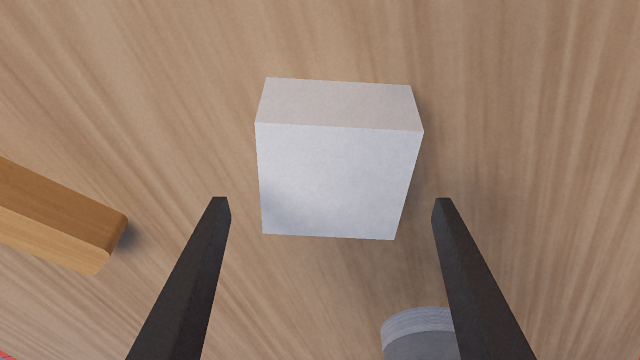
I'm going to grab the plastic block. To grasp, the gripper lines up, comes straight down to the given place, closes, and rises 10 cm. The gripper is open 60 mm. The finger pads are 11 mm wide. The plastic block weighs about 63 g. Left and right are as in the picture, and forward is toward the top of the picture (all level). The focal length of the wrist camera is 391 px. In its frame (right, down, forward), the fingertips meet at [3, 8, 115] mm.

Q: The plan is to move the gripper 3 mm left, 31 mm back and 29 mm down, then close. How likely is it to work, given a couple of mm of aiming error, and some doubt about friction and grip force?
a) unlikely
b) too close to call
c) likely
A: b
